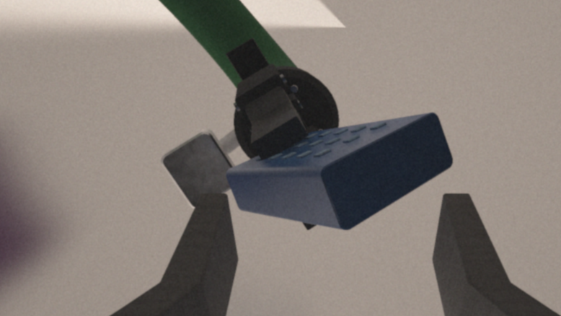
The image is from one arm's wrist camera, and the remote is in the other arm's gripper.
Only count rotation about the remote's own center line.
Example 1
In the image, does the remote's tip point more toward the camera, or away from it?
toward
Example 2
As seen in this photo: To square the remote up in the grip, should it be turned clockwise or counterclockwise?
counterclockwise
